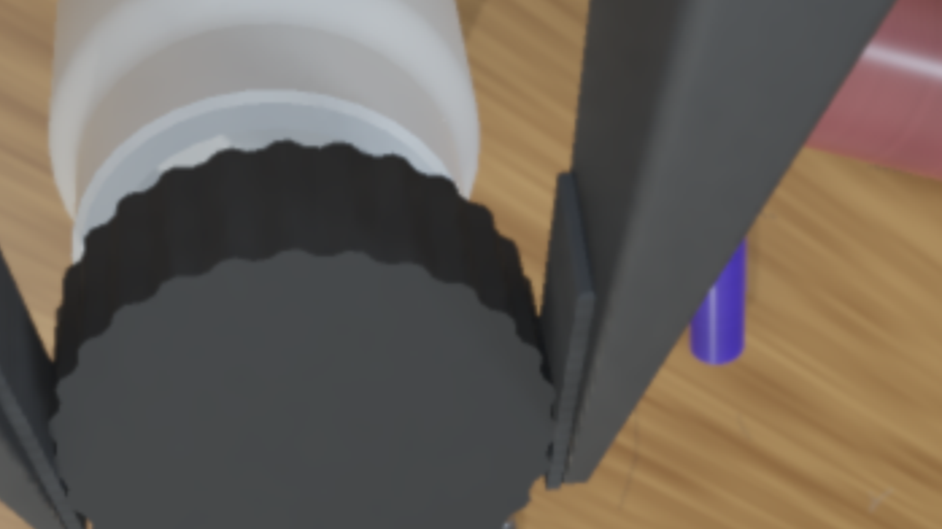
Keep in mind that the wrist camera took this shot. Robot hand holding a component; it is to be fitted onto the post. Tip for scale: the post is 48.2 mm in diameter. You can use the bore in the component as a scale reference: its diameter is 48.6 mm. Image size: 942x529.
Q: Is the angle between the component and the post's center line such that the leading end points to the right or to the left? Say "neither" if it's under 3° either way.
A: neither
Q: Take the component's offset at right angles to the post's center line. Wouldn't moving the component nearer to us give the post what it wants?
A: No
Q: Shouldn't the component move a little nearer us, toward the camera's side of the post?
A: No
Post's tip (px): (276, 266)
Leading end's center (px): (300, 339)
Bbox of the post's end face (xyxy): [81, 103, 464, 401]
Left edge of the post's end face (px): (83, 277)
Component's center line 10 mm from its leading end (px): (304, 401)
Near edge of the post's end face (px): (262, 103)
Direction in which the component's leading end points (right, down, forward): [-0.12, -0.78, 0.62]
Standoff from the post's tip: 15.1 mm
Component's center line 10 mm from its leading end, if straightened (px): (305, 400)
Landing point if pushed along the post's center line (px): (293, 254)
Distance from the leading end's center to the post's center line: 2.8 mm
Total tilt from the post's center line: 0°
